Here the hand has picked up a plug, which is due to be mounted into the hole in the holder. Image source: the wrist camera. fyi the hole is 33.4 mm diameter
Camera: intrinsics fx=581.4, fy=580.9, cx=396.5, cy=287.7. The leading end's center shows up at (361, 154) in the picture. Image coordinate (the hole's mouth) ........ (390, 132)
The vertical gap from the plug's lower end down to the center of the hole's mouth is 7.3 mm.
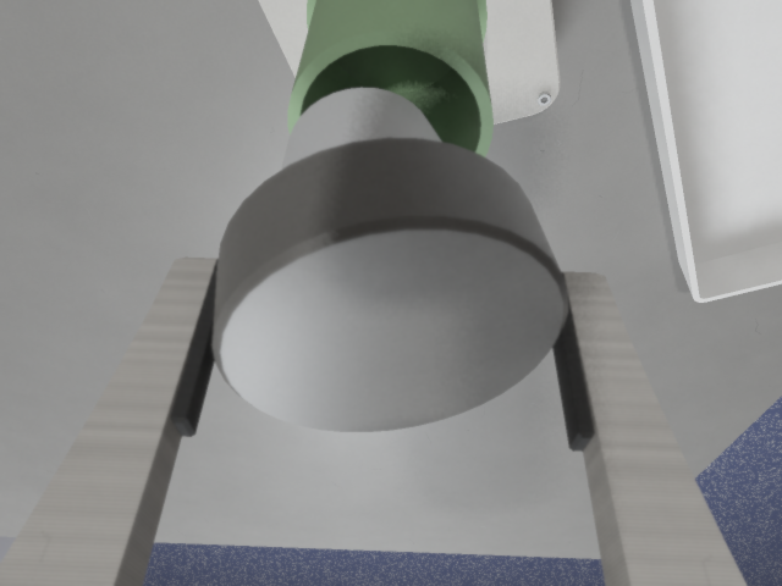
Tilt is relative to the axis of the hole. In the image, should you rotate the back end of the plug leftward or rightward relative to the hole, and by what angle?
Leftward, 10°
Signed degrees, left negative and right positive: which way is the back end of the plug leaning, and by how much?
+10°
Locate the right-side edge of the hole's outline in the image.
(479, 141)
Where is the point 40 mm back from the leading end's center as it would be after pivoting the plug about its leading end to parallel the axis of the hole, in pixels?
(341, 338)
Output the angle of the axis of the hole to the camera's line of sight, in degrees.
34°
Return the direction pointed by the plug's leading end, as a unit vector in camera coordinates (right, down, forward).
[-0.15, -0.76, 0.64]
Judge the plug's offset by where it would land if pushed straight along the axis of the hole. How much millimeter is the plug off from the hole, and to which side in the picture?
4.9 mm to the left
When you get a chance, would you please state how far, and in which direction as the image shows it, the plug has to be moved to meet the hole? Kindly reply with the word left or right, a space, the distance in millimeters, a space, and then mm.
right 4.9 mm
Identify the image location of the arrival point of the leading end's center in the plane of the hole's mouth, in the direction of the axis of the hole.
(364, 130)
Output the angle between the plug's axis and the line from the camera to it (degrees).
37°
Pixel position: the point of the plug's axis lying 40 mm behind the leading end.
(394, 337)
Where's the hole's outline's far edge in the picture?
(383, 200)
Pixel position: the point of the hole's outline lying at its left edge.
(299, 123)
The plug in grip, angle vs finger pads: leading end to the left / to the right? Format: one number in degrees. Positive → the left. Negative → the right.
10
